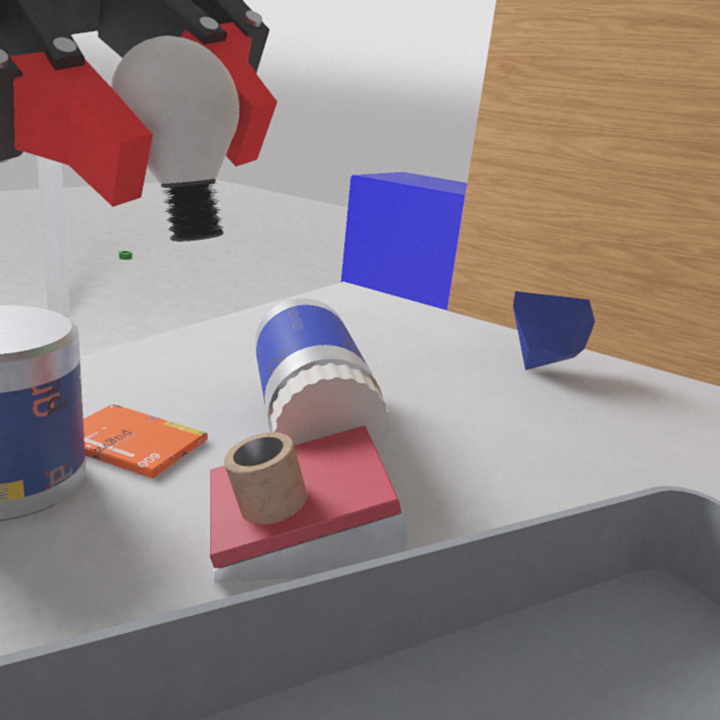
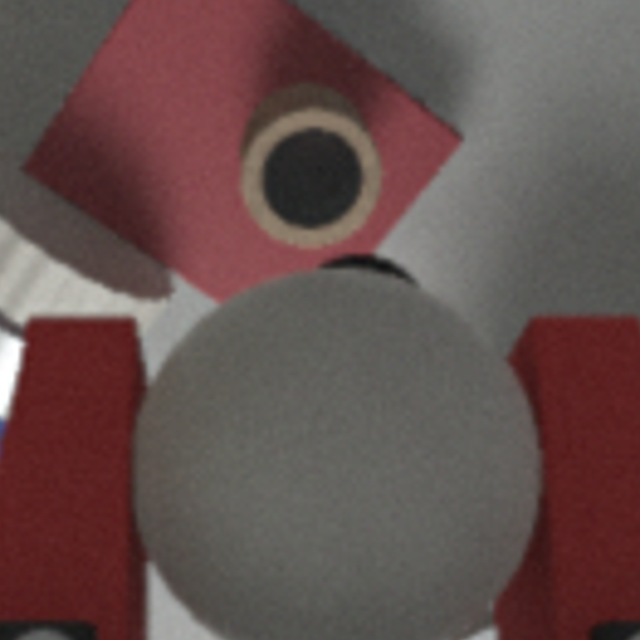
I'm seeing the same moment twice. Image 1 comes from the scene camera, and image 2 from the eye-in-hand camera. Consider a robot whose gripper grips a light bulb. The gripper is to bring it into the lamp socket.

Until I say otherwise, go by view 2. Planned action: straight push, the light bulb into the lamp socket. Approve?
Not yet. Swing the light bulb's tail end 9° right, pivoting on its leading end. Move the light bulb 3.6 mm down in the image. Then slide it straight in.
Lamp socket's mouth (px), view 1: [258, 451]
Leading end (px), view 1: [197, 237]
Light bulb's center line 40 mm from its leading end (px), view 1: [169, 66]
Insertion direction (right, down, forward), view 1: [0.20, 0.89, 0.41]
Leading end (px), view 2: [359, 318]
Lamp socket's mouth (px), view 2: [312, 179]
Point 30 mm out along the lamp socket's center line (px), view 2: [326, 240]
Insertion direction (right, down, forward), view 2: [0.00, -0.45, 0.89]
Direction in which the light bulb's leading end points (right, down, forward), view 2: [0.16, -0.44, 0.88]
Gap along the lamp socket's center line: 66.3 mm
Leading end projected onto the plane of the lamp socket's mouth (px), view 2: [315, 155]
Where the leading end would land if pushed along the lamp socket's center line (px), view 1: [264, 454]
